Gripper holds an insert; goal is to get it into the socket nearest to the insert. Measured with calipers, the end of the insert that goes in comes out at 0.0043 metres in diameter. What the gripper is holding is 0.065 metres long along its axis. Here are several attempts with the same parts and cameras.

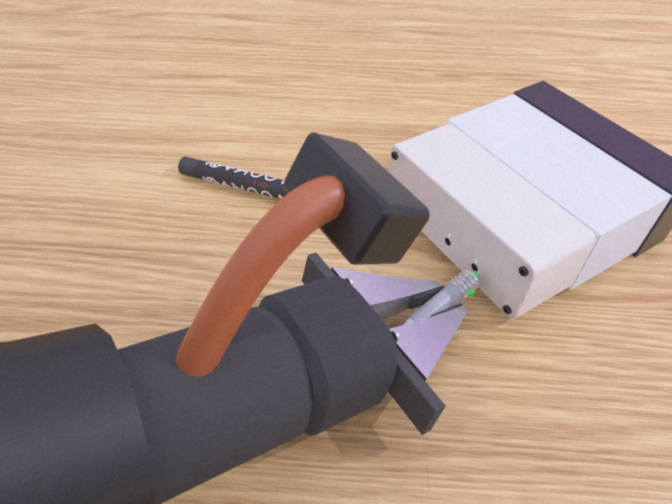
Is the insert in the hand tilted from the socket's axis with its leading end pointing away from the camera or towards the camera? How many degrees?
away, 1 degree

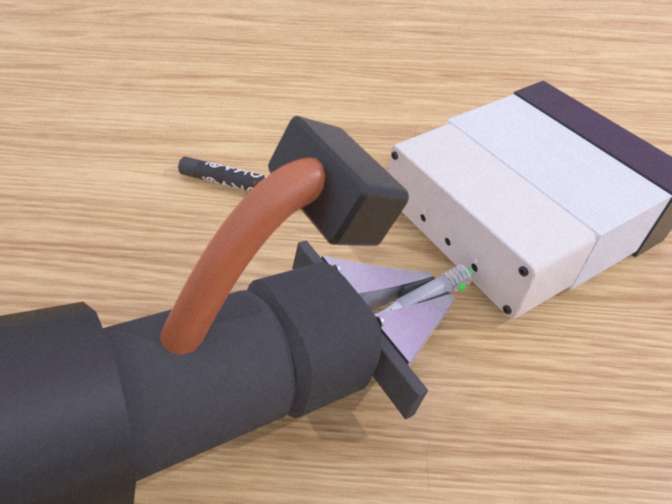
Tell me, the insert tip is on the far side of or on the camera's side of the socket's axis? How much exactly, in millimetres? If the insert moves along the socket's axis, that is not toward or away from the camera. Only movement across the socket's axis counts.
far side, 1.6 mm
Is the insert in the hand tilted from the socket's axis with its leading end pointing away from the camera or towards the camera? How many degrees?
0 degrees

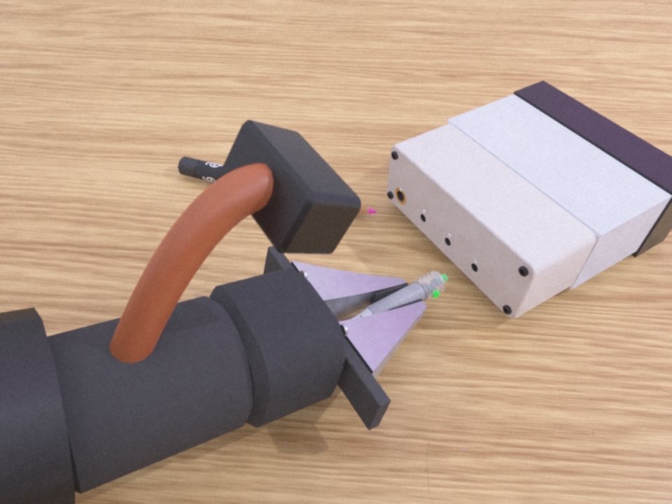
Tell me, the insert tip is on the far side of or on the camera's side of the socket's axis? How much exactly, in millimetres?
far side, 1.6 mm
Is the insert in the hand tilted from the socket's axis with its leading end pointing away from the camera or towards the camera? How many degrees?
0 degrees

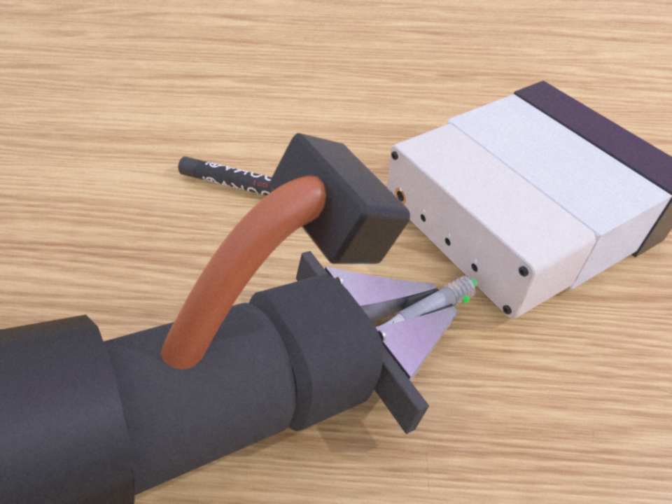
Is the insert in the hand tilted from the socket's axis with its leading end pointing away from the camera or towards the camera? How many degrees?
towards, 1 degree

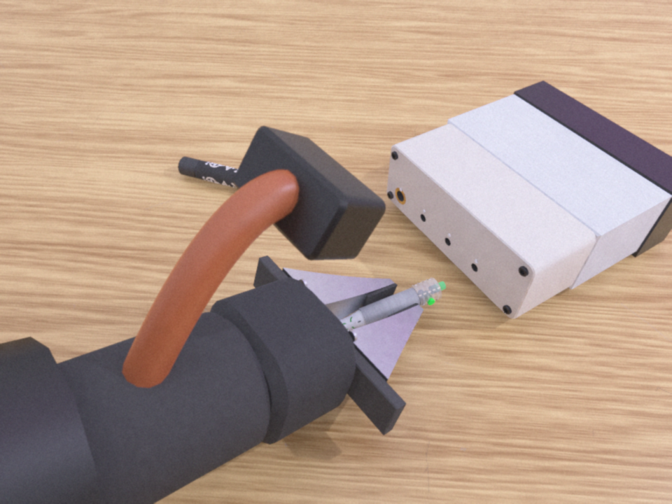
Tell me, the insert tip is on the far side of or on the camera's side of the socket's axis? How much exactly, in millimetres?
far side, 1.2 mm
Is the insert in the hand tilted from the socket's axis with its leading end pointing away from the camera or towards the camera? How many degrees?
towards, 7 degrees

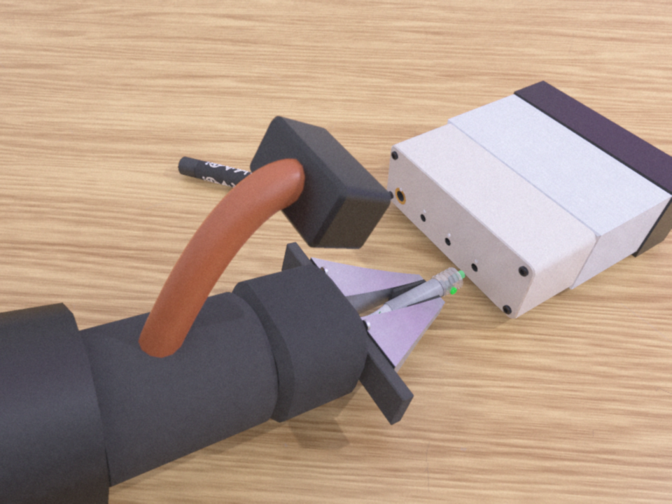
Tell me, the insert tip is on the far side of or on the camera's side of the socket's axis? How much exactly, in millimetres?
0.0 mm
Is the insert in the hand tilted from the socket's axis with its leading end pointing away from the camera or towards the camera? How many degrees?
0 degrees

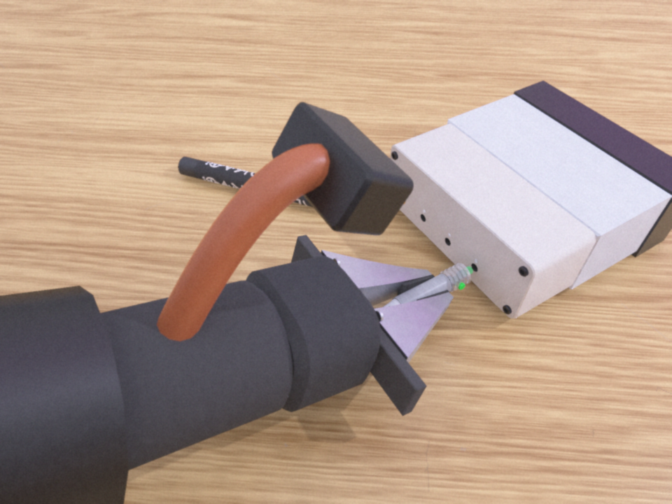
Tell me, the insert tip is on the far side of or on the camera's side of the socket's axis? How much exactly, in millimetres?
0.0 mm
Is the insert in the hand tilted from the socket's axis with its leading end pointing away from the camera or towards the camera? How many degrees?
0 degrees

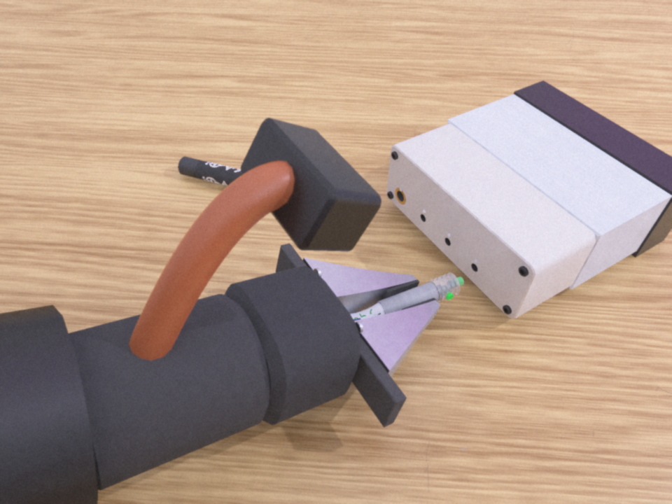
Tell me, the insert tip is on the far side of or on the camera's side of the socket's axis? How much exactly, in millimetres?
camera's side, 1.4 mm
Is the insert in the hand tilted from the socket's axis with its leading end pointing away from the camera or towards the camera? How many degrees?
towards, 3 degrees
